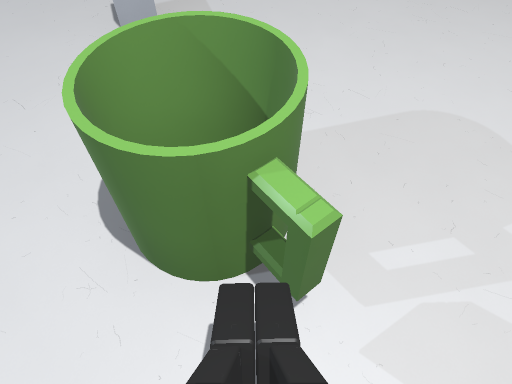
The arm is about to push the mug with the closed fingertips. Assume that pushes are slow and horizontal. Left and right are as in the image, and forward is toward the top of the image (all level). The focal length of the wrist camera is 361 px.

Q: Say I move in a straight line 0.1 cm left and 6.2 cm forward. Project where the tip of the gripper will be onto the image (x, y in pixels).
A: (252, 161)

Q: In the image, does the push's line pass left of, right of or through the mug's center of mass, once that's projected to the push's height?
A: Right of it

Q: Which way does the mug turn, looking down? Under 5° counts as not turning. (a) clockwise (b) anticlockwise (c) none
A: b
